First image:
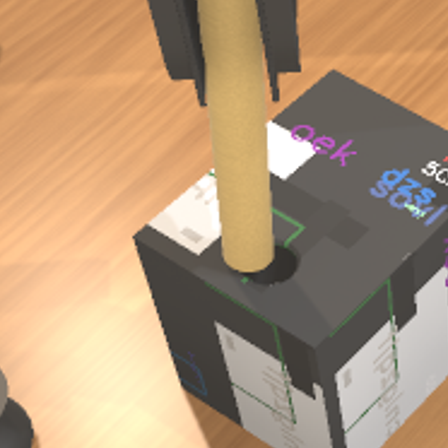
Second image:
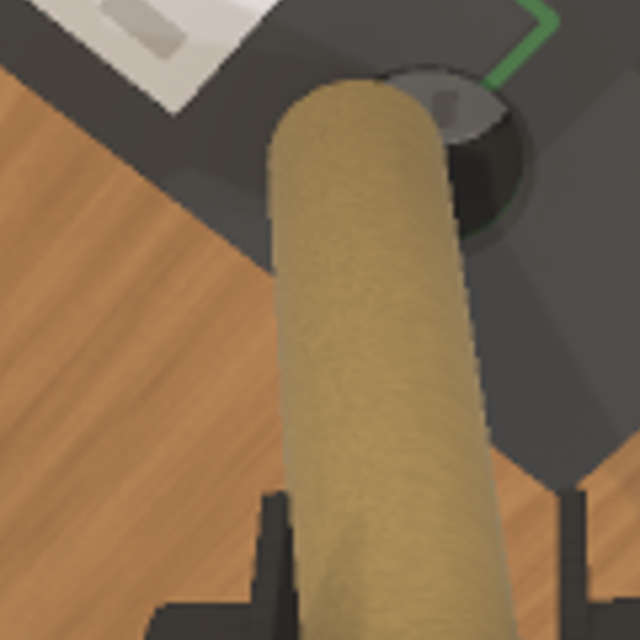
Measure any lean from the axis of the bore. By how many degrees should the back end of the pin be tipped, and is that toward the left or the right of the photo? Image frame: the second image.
5°, toward the left.
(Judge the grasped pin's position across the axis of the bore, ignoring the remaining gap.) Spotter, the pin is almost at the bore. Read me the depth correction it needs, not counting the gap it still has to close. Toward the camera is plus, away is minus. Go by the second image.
-0.7 mm
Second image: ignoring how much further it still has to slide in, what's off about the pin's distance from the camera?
it's too close
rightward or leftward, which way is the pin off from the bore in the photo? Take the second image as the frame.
leftward
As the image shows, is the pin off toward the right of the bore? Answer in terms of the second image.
No
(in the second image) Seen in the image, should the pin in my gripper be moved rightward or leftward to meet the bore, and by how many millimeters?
Rightward, 4.0 mm
